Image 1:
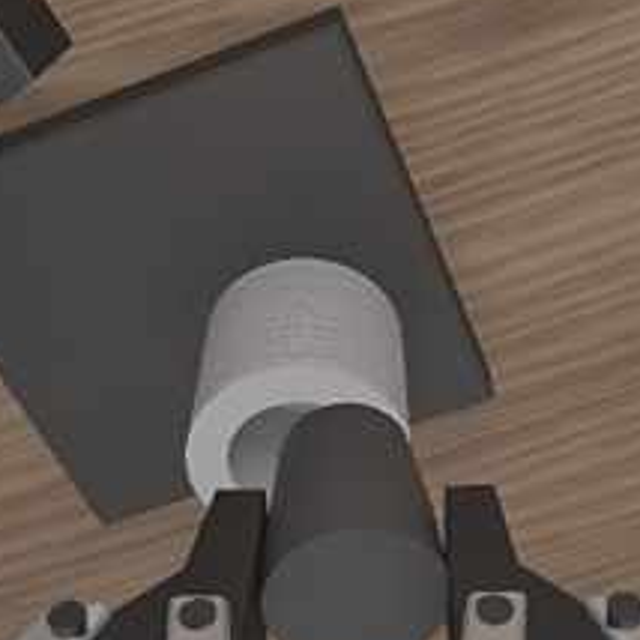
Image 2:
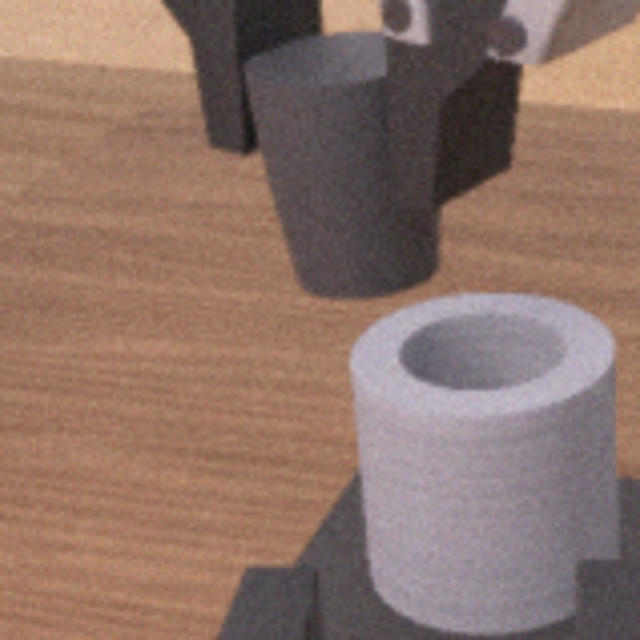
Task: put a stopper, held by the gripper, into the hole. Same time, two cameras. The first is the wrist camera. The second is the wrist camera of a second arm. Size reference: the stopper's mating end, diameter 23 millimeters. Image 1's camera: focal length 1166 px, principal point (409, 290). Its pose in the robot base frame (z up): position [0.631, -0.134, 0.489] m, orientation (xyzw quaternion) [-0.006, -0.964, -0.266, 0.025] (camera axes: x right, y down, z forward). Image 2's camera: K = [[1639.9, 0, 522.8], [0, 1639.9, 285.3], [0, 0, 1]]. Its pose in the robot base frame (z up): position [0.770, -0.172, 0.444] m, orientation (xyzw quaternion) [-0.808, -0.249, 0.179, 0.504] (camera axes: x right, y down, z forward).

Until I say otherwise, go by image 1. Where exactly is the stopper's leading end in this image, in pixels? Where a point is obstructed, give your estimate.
(344, 455)
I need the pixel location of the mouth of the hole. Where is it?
(299, 460)
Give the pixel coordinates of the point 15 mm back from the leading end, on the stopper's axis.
(351, 523)
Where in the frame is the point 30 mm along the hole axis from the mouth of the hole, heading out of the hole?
(293, 592)
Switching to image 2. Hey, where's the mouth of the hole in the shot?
(482, 350)
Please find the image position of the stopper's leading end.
(368, 270)
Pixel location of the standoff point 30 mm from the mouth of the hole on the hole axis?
(471, 151)
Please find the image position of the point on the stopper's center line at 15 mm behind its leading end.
(354, 164)
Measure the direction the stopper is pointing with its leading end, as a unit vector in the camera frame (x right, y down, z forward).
[0.09, 0.91, 0.40]
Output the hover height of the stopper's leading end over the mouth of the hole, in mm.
16 mm
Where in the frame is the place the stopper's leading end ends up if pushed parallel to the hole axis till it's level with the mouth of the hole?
(378, 375)
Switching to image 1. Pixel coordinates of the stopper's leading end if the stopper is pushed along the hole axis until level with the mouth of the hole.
(344, 392)
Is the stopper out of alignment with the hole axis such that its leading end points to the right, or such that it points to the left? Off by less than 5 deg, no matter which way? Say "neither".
neither
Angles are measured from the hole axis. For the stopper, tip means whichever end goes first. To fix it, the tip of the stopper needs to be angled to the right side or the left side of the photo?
It needs to be angled to the right side.
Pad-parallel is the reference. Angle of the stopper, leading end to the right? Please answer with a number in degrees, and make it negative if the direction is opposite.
-6
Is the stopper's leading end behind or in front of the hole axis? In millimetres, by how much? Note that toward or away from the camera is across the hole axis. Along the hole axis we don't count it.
in front, 14 mm
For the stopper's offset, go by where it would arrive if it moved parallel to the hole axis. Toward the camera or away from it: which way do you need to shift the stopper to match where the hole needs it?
Away
